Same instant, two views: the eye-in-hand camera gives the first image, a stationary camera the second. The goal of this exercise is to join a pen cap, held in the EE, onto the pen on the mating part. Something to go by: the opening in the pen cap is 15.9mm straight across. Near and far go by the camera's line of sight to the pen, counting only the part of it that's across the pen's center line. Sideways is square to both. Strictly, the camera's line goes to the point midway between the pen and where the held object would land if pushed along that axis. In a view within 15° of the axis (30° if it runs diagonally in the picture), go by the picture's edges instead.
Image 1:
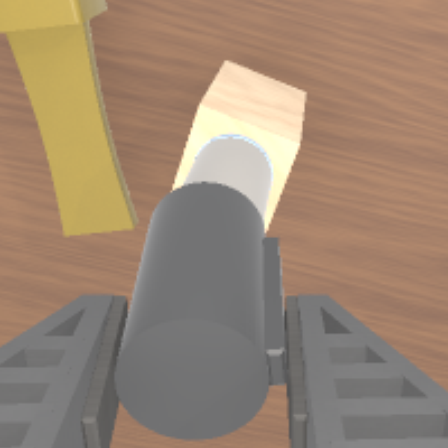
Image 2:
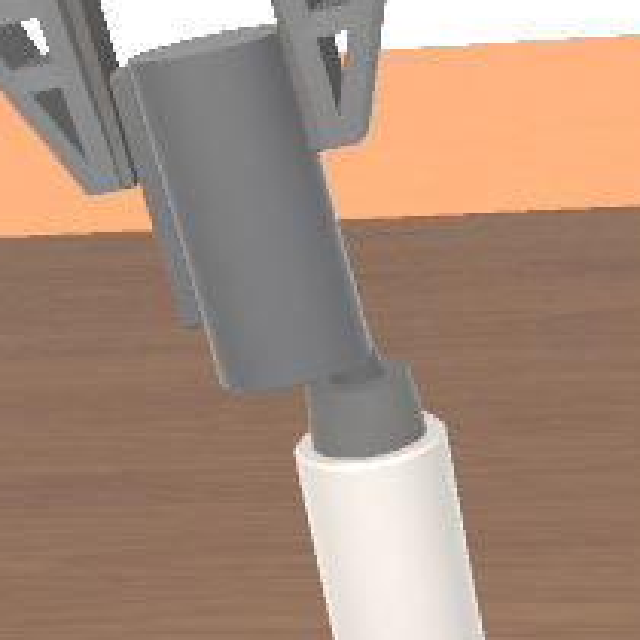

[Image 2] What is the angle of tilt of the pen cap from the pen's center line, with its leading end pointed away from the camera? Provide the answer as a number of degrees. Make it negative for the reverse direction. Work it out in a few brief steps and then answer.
If it were straight, the pen cap would be seen about 71° from end-on
It's seen about 77° from end-on
Its tail end leans 77 - 71 = 6° further from the camera, so its leading end points nearer to the camera
Answer: -6
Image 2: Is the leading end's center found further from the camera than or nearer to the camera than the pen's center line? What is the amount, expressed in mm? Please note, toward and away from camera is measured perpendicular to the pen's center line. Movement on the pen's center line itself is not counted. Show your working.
Image 2: leading end at (297, 368), pen at (348, 331)
Image 1: leading end at (207, 234), pen at (186, 311)
Let g be the gap along the axis, d the offset away from image 2's camera, and s the offset to the right in image 2
s ≈ -7.2 mm
In image 2 it looks -3.4 mm out along the axis: 0.95 g + 0.32 d = -3.4
In image 1 it looks -13.4 mm out along the axis: 0.49 g + 0.76 d + 0.43 s = -13.4
Solving: g = 1.3 mm, d = -14.4 mm
Answer: nearer, 14.4 mm
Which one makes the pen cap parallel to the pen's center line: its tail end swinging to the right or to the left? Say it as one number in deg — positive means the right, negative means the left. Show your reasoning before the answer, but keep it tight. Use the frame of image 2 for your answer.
Leading end at (297, 368)
30 mm back along its center line: (231, 131)
If it were straight, that would be at (248, 132)
The difference has a component of 16.5 px to the left
At about 8.48 px/mm, that's 16.5 / 8.48 = 1.9 mm
Its tail end leans asin(1.9 / 30) = 4° that way, so its leading end points to the right
Answer: 4
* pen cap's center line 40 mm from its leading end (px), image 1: (193, 380)
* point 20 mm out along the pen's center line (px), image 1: (166, 371)
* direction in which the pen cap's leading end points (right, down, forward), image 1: [-0.11, -0.54, 0.83]
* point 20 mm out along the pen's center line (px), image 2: (319, 183)
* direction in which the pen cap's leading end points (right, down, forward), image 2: [0.18, 0.90, 0.41]
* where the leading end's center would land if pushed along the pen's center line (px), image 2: (299, 377)
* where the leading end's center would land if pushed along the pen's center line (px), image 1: (208, 231)
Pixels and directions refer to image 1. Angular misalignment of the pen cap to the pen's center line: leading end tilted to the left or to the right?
left
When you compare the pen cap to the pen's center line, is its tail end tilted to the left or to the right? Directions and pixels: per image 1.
right
